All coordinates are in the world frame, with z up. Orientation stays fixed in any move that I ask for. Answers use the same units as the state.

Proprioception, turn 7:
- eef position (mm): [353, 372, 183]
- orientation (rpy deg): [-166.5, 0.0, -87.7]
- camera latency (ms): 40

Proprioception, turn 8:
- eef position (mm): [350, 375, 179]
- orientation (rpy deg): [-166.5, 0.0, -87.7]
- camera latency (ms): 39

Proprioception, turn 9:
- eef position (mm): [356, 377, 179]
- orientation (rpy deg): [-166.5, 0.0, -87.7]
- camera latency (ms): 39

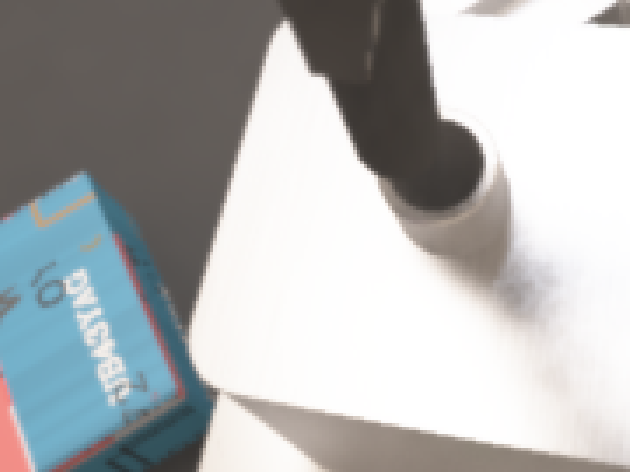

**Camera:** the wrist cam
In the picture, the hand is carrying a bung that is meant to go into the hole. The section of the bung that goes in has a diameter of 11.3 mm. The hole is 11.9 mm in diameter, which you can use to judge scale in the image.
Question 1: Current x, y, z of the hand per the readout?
[356, 377, 179]

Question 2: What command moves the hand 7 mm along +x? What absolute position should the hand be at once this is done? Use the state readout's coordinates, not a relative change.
[363, 377, 179]

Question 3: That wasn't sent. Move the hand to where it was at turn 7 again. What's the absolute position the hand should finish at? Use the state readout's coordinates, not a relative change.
[353, 372, 183]

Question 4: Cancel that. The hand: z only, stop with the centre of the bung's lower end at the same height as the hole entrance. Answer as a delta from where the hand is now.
[0, 0, -7]
